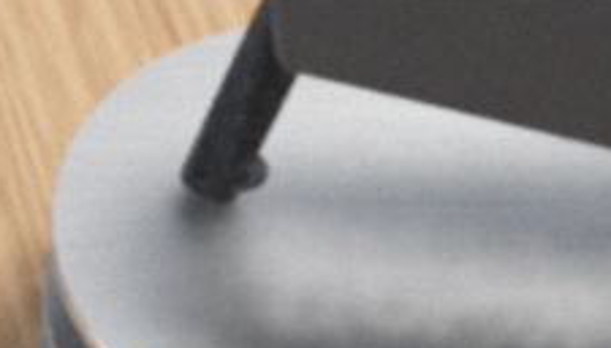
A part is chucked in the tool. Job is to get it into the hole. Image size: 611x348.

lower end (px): (208, 183)
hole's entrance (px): (234, 167)
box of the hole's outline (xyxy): [198, 143, 269, 192]
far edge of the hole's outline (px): (238, 144)
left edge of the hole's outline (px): (198, 162)
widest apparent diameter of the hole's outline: 71 px
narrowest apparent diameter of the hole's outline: 48 px
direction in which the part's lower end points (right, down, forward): [-0.28, 0.70, 0.66]
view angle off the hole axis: 47.4°
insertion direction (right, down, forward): [-0.04, 0.70, 0.71]
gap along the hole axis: 2 mm
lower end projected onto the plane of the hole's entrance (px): (206, 193)
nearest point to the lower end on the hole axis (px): (236, 157)
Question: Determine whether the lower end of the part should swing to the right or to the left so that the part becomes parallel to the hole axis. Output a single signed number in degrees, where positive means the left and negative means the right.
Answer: -13.3
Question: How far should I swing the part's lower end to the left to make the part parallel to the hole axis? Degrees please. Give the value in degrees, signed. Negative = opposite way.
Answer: -13.3
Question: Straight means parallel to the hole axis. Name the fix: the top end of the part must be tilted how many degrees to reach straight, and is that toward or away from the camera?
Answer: 5.2 degrees toward the camera
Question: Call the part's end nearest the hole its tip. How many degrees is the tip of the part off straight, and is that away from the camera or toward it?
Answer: 5.2°, toward the camera
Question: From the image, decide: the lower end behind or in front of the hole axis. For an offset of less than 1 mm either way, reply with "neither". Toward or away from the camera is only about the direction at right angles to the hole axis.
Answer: in front
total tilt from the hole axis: 14.3°
